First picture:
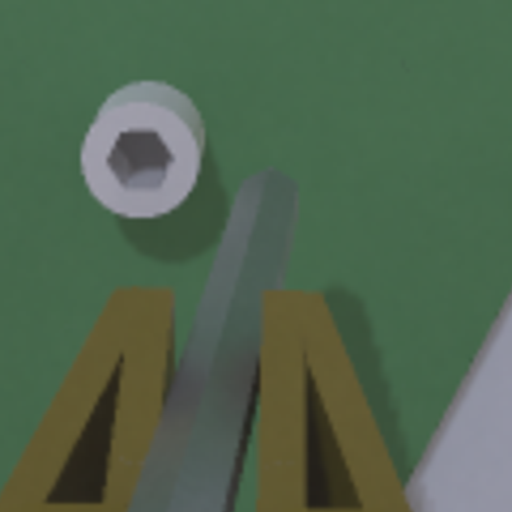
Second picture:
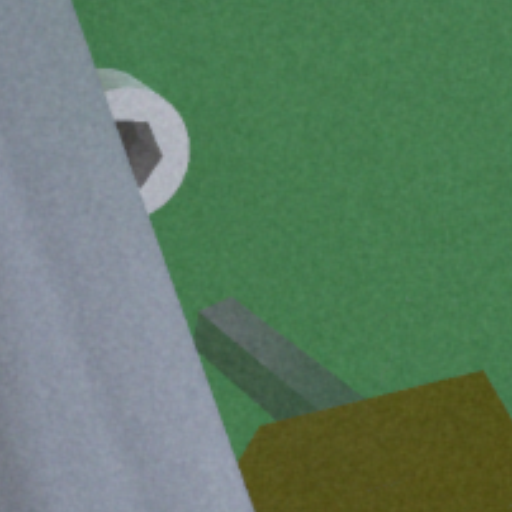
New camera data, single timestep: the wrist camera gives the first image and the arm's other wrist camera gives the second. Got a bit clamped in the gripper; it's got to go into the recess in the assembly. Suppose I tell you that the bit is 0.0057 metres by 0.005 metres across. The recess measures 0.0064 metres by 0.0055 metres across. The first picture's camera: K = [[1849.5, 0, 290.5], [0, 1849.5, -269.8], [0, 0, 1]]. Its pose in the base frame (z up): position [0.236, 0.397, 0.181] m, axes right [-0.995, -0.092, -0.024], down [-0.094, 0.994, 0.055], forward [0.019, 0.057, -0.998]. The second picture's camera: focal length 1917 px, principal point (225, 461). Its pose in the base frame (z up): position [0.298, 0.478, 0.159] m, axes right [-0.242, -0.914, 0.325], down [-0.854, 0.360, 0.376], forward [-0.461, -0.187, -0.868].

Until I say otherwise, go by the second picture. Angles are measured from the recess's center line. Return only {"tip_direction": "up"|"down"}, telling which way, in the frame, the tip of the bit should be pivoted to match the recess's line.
{"tip_direction": "up"}
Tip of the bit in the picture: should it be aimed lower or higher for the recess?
higher
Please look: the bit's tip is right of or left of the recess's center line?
right
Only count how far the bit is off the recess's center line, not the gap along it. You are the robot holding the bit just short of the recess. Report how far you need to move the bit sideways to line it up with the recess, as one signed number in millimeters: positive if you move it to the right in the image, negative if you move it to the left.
-4.4 mm
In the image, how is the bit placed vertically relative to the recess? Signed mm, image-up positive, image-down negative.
-11.6 mm
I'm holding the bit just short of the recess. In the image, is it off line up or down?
down
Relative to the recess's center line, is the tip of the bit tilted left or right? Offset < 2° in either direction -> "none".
none
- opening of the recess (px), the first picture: (140, 160)
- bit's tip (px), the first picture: (270, 197)
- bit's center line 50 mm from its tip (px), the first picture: (202, 439)
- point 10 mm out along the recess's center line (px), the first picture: (128, 193)
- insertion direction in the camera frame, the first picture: [0.02, -0.06, 1.00]
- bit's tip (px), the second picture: (223, 330)
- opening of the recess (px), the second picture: (125, 154)
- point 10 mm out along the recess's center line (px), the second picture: (162, 186)
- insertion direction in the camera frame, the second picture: [-0.33, -0.38, 0.87]
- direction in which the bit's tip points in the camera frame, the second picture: [-0.33, -0.33, 0.89]
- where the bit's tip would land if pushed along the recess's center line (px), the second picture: (179, 287)
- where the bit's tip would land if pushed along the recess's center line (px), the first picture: (275, 159)
